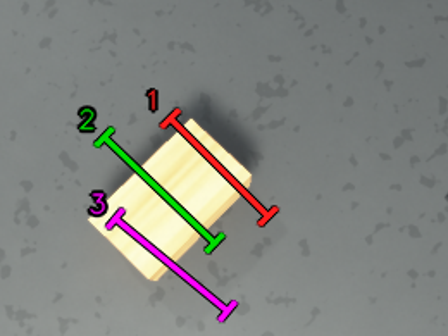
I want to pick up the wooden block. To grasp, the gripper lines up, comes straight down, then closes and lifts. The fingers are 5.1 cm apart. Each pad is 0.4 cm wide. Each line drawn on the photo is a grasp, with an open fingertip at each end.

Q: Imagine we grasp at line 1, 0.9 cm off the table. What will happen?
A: It's held firmly, and lifts cleanly.
